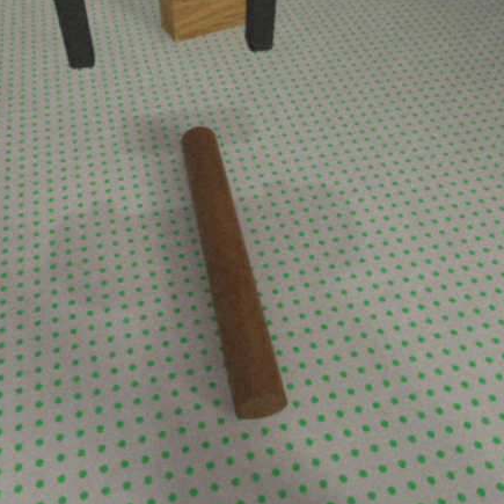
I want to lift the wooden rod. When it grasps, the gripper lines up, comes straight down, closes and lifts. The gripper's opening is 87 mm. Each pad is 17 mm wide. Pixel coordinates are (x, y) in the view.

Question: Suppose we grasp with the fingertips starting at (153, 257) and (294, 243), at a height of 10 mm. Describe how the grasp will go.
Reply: It's held firmly, and lifts cleanly.
